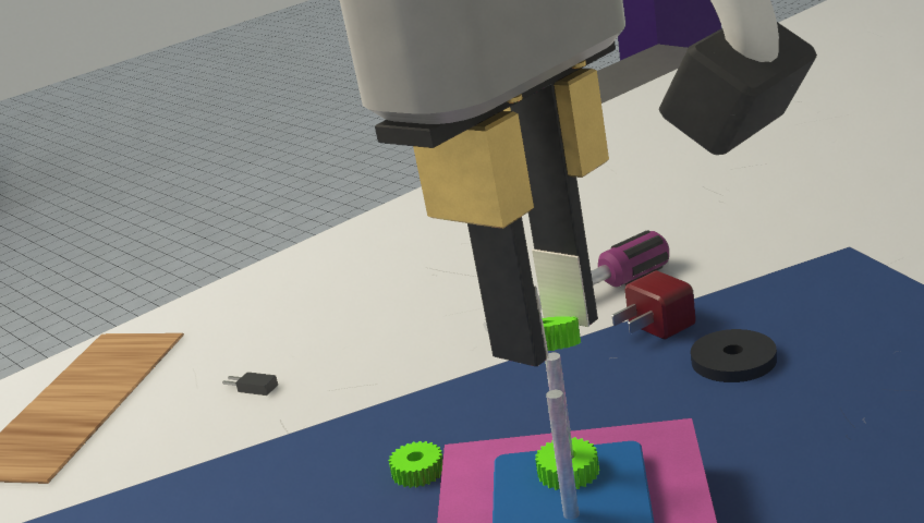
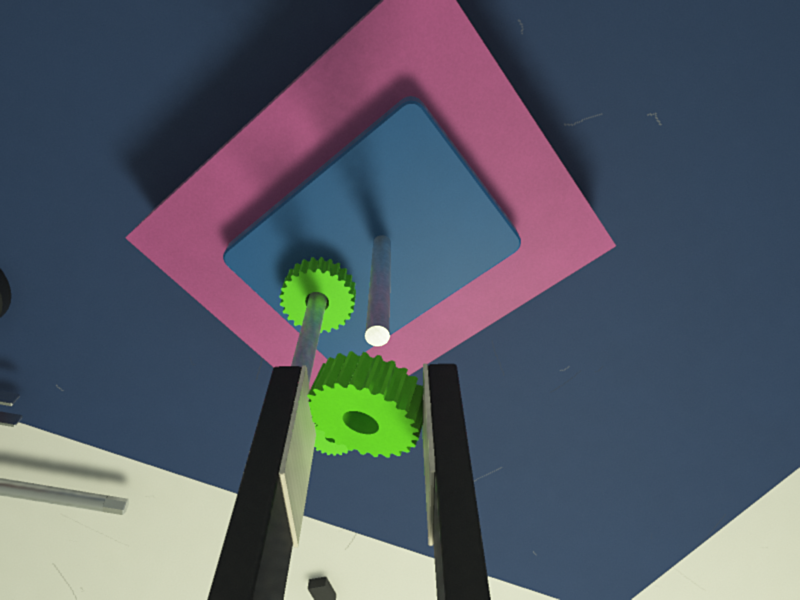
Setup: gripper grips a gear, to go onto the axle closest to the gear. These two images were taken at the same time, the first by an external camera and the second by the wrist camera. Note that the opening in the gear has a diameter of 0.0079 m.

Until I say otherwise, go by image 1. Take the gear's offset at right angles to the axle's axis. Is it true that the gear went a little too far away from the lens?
Yes

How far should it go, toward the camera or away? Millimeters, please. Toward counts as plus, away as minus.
+0.9 mm

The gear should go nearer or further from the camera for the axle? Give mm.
Nearer, 0.9 mm.

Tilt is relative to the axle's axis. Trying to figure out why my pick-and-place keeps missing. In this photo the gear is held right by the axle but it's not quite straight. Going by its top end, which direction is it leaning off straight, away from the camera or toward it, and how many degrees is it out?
Away from the camera, 20°

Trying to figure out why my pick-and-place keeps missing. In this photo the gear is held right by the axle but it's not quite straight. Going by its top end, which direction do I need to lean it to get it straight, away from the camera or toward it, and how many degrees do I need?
Toward the camera, 20°
